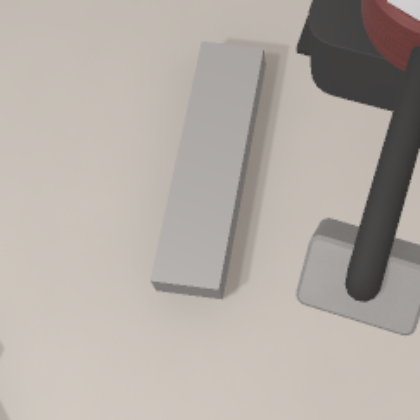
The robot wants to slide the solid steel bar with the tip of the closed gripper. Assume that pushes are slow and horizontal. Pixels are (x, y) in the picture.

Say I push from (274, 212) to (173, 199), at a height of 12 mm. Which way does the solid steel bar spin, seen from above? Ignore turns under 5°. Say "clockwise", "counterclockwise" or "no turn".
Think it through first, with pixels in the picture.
In the picture, it goes mostly left.
The center of mass is at (211, 165).
The push's line passes below the center of mass.
Pushing left, below the center of mass, turns it clockwise.
Answer: clockwise
